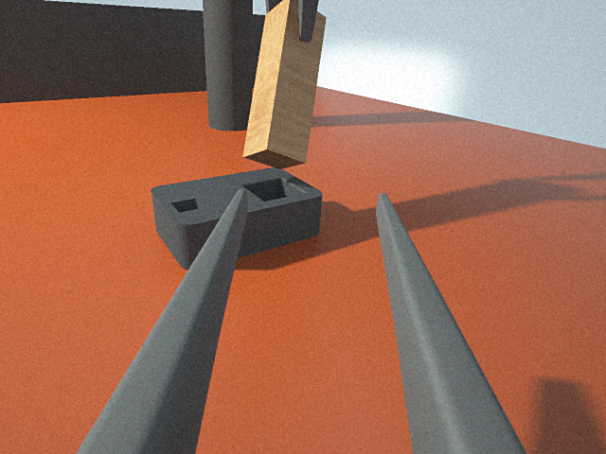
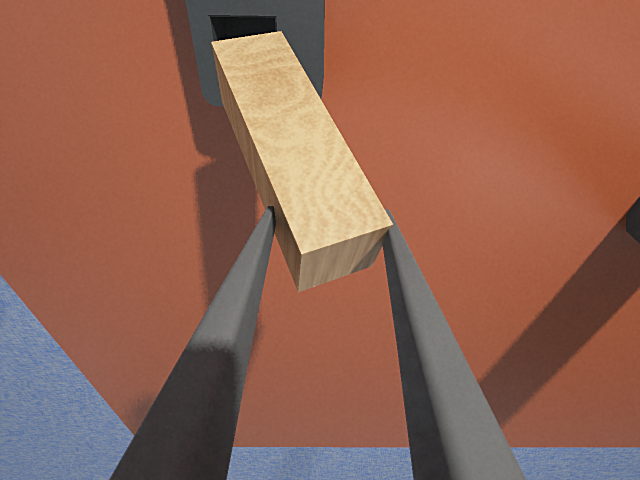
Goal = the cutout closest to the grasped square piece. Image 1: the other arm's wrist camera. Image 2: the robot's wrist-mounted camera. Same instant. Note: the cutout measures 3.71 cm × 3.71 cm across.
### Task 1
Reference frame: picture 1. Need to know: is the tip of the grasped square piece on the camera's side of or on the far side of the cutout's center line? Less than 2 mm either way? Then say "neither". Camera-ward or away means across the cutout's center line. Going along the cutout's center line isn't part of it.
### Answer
Far side

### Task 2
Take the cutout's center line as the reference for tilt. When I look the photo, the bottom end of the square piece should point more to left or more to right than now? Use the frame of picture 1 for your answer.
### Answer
right

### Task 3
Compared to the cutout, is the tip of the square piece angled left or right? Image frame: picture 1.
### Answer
Left.

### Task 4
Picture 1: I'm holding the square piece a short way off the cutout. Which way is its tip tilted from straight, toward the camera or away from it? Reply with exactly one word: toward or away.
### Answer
toward

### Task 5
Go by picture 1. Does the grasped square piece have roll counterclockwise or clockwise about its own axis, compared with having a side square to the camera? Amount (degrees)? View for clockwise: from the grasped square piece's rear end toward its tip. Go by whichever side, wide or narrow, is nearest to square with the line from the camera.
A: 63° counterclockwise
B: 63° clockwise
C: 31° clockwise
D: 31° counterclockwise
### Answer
D
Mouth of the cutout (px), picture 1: (273, 188)
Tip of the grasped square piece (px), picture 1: (273, 160)
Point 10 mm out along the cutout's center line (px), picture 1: (273, 176)
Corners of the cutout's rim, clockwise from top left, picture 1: (242, 184), (281, 177), (305, 192), (264, 201)
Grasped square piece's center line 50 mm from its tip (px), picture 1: (282, 101)
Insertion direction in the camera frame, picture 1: [-0.05, 0.89, 0.46]
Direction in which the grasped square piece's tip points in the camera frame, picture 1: [-0.14, 0.98, -0.13]
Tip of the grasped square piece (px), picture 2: (250, 68)
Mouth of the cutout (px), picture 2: (245, 53)
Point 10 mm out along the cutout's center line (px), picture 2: (242, 57)
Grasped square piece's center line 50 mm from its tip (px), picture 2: (280, 131)
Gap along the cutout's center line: 21.5 mm
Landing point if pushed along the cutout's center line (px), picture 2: (256, 60)
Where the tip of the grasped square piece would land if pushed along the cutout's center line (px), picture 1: (273, 185)
